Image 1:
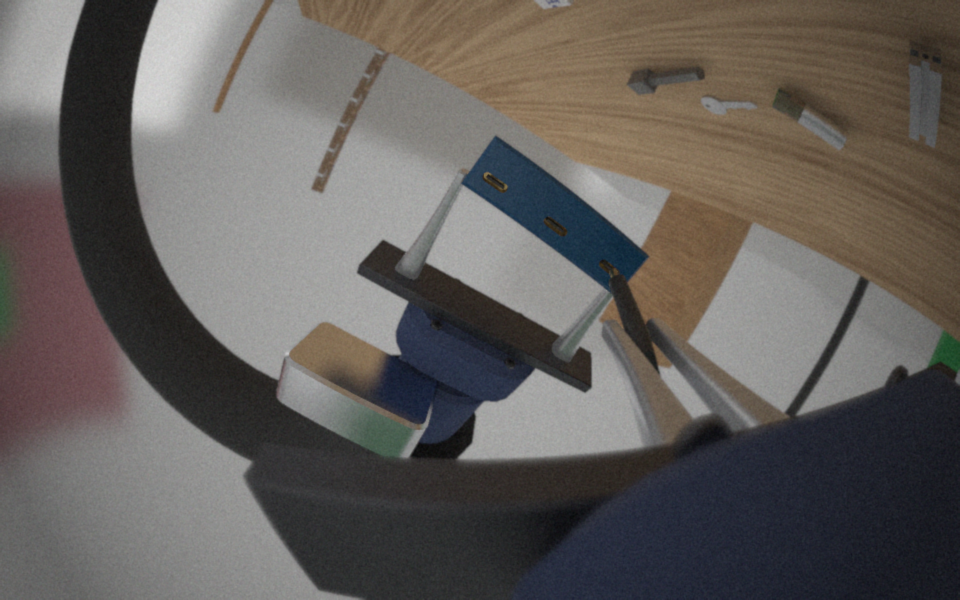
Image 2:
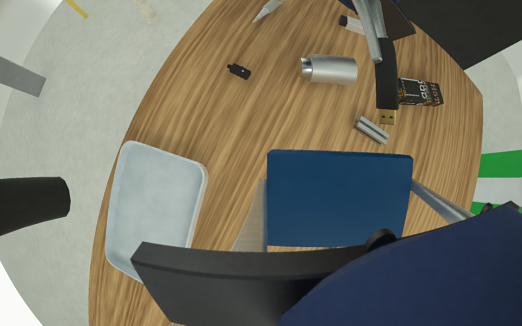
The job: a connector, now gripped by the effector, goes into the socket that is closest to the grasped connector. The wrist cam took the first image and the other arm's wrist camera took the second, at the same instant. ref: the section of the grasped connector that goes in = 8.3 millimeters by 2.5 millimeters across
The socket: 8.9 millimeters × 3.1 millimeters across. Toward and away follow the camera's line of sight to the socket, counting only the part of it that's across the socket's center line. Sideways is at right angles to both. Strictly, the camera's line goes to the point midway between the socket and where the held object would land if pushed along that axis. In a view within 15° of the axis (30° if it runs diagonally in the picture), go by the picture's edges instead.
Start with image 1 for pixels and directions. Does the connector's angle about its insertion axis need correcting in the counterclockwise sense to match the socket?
Yes.
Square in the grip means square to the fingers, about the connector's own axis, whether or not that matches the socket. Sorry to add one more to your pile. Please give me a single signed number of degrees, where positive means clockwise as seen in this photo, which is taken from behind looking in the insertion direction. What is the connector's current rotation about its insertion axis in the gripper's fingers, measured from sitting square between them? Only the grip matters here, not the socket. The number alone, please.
-26
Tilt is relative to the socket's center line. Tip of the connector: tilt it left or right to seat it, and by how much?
Left by 4°
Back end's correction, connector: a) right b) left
a
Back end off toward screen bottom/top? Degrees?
Toward screen bottom, 5°
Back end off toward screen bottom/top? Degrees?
Toward screen bottom, 5°
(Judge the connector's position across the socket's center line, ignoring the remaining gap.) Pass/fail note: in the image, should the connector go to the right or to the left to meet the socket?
To the right
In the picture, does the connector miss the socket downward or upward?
It misses upward in the picture.
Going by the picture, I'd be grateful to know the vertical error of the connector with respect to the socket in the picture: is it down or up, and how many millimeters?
Up, 1 mm
